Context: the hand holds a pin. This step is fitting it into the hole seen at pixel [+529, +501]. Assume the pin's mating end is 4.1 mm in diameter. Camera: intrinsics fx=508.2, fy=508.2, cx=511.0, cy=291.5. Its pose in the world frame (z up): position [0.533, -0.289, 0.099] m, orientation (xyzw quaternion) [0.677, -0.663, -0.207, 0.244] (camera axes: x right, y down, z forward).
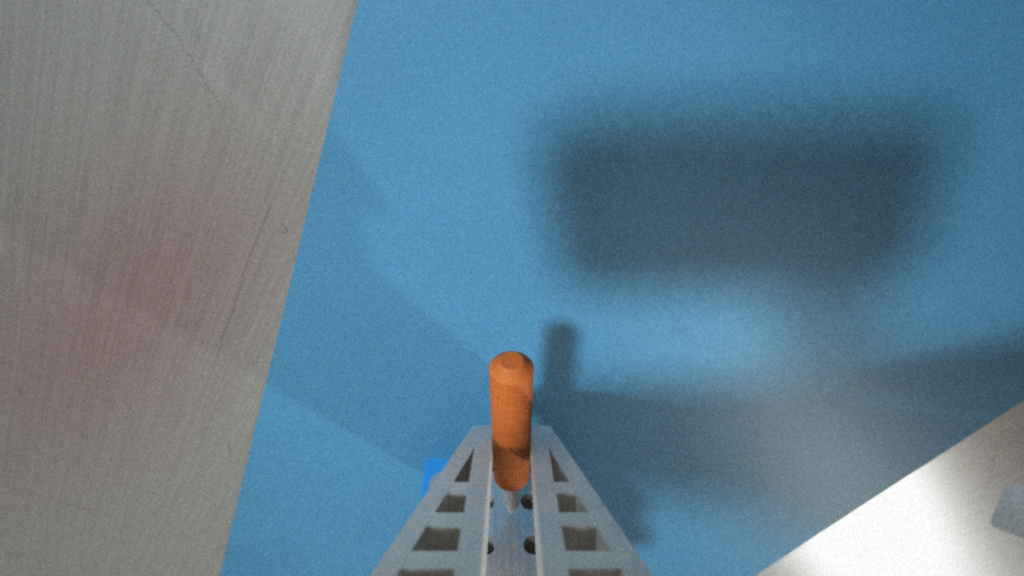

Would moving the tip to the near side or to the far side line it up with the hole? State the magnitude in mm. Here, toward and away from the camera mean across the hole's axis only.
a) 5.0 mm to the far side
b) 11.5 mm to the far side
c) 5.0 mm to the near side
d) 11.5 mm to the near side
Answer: a
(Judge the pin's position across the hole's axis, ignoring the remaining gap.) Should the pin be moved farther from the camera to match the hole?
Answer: Yes
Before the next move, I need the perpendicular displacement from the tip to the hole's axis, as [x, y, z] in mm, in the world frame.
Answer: [-0.2, -5.1, -4.0]
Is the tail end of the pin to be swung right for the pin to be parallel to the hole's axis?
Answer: yes
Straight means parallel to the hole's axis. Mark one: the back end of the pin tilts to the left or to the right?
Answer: left
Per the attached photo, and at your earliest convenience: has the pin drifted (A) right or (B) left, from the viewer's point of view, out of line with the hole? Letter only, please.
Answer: B
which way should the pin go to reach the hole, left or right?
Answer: right
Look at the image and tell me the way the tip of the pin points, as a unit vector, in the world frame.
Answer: [-1.00, -0.04, -0.07]
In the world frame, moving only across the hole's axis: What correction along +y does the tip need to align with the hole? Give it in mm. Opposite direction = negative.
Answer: -5.1
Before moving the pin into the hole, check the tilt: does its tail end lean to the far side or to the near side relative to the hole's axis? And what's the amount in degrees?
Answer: near side, 4 degrees
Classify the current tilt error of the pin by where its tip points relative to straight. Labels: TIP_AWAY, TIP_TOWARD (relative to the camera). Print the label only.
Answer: TIP_AWAY
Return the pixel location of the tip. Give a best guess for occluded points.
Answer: (511, 513)
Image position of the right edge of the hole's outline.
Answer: (537, 503)
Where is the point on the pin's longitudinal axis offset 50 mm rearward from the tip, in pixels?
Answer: (511, 394)
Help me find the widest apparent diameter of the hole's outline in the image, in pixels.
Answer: 17 px
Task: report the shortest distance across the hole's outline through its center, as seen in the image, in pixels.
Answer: 15 px
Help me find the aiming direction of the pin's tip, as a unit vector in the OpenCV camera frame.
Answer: [0.00, 0.76, 0.65]
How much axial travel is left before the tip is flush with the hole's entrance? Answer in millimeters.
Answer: 1.3 mm
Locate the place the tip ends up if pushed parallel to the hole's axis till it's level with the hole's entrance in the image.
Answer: (511, 516)
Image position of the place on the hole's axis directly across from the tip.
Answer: (529, 498)
